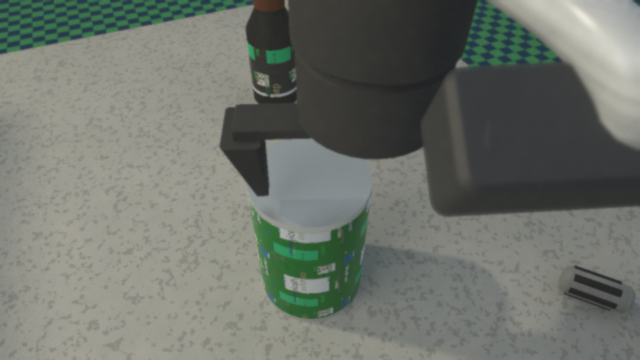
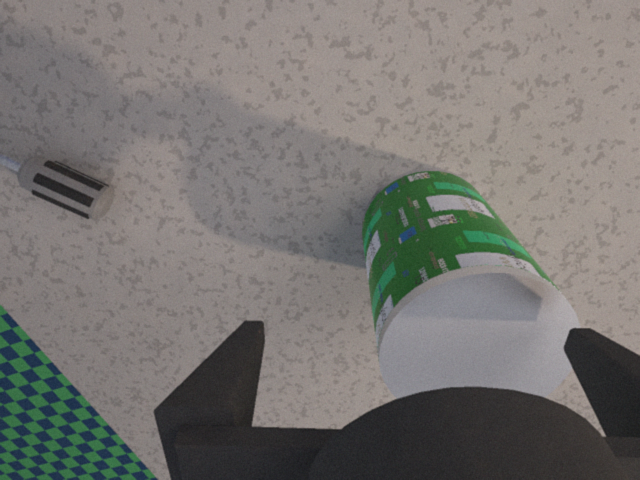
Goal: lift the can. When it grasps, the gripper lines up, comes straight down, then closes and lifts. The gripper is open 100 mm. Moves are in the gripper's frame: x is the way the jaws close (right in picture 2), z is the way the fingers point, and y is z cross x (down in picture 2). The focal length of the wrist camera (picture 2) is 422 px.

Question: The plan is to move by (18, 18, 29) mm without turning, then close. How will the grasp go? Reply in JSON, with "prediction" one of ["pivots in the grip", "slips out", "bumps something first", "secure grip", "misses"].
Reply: {"prediction": "secure grip"}
